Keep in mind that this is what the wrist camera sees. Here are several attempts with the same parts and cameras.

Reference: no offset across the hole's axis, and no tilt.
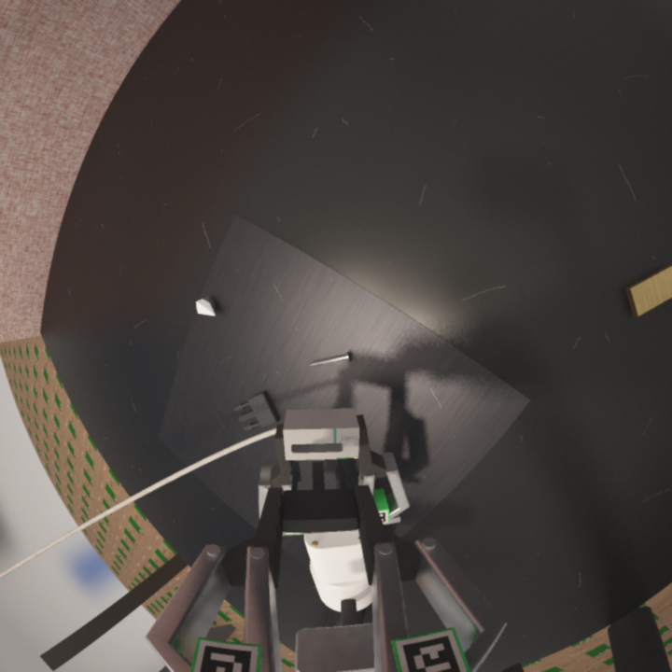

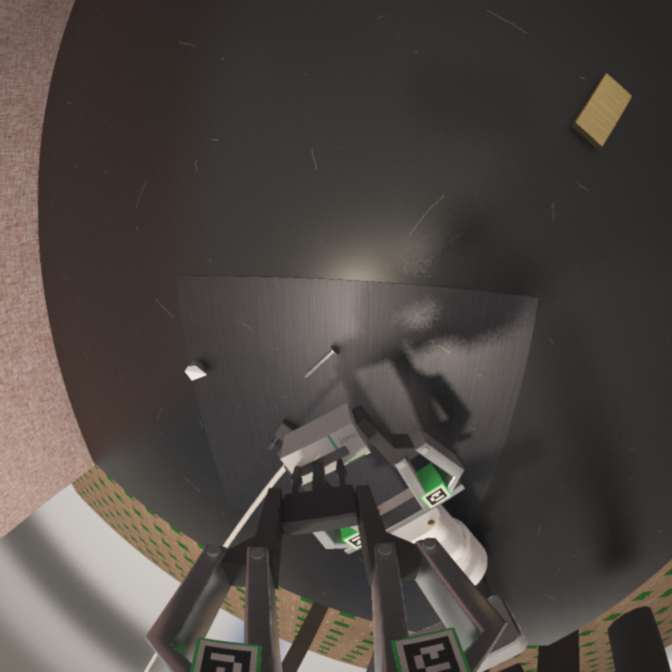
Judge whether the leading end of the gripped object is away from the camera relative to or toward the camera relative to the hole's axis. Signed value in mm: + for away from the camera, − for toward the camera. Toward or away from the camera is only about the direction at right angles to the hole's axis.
2.5
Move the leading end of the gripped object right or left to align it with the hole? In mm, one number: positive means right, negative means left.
2.3
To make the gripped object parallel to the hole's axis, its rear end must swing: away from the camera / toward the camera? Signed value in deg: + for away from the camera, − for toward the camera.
1
